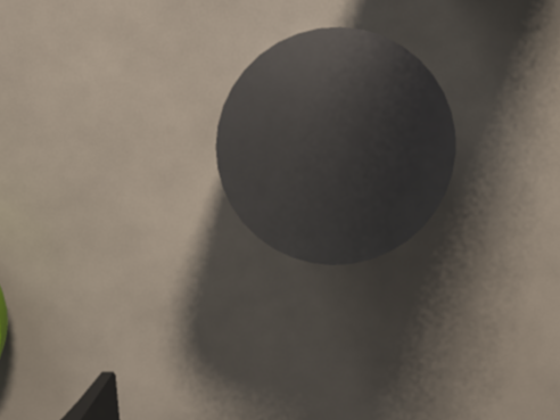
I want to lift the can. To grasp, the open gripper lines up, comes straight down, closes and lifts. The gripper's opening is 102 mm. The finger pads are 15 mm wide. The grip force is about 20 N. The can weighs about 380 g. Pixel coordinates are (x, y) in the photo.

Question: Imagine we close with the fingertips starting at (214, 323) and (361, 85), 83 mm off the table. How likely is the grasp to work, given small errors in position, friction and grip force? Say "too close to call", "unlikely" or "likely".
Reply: unlikely
